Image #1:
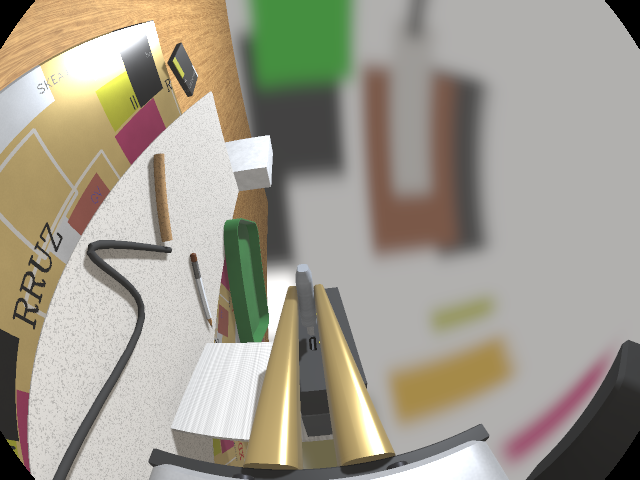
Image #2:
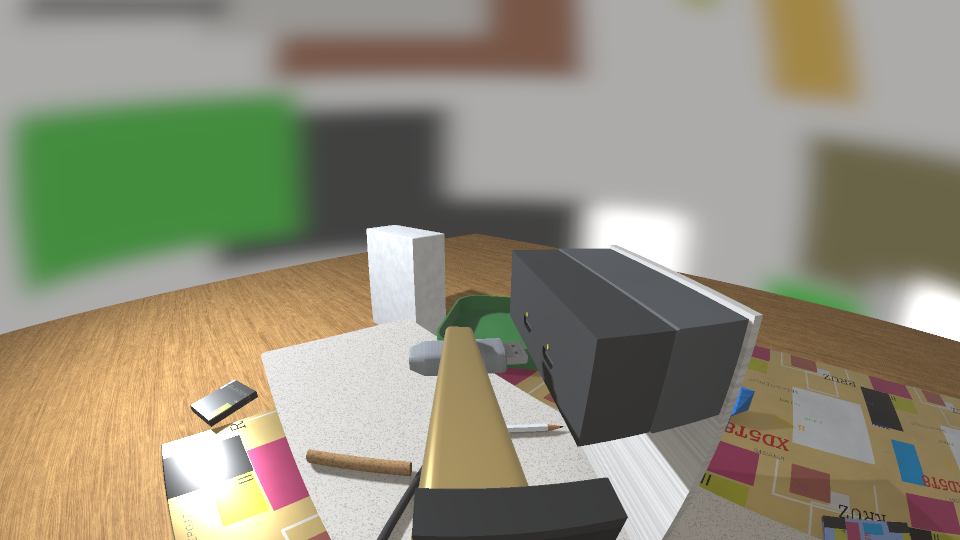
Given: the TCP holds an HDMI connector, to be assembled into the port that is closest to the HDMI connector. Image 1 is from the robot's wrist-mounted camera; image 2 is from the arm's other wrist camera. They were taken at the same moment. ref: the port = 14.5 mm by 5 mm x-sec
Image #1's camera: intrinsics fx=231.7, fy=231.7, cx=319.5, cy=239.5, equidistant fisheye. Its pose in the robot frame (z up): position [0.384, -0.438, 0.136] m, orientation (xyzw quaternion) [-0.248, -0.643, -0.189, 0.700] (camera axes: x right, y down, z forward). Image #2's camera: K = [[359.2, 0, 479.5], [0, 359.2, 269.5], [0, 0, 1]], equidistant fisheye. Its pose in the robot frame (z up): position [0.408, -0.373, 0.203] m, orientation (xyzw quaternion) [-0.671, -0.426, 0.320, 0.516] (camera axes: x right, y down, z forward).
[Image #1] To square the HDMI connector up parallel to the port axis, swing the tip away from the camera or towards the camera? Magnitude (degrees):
0°
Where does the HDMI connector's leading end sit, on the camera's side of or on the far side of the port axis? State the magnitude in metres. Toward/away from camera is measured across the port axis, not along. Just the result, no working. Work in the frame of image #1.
0.0059 m to the far side
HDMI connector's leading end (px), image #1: (310, 329)
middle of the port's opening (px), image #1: (312, 343)
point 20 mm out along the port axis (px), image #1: (309, 321)
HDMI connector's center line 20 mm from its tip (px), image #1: (307, 305)
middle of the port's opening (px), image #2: (547, 358)
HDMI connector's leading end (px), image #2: (524, 353)
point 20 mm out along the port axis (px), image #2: (499, 361)
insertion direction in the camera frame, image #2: [0.99, -0.02, 0.12]
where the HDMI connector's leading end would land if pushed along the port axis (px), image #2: (543, 352)
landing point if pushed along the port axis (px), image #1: (311, 338)
